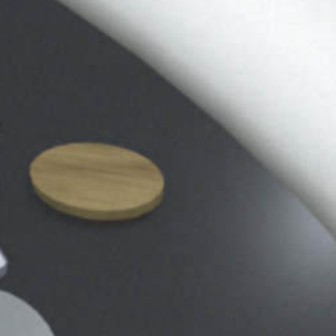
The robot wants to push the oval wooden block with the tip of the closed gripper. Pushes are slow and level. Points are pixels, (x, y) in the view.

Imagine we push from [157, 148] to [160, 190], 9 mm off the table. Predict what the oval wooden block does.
It slides, and turns clockwise by about 20° (seen from above).
